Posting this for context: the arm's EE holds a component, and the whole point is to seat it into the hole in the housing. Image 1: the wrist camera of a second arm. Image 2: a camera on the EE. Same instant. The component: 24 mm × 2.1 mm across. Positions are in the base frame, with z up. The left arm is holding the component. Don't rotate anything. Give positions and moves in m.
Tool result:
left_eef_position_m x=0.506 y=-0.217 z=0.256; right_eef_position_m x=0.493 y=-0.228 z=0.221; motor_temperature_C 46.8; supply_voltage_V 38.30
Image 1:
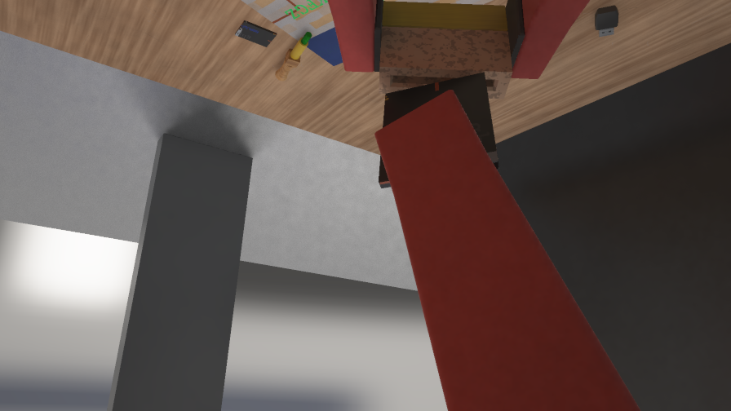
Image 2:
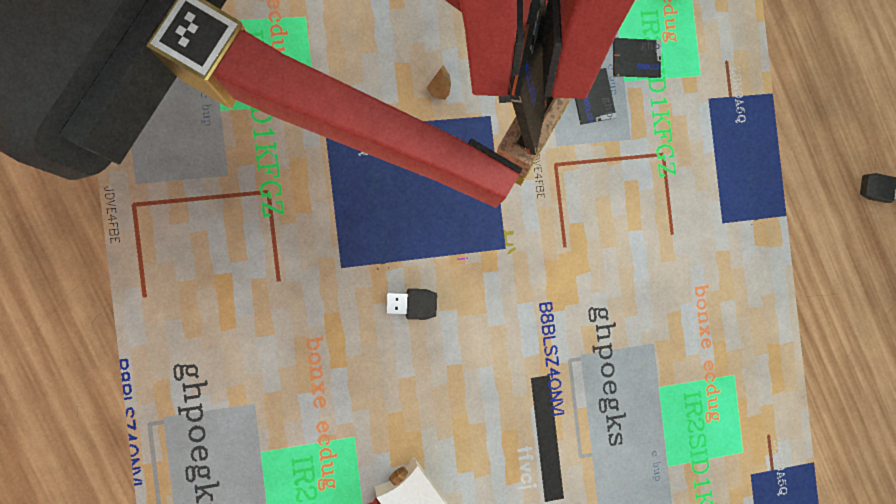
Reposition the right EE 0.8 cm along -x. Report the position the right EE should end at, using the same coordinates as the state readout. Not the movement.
x=0.485 y=-0.228 z=0.221
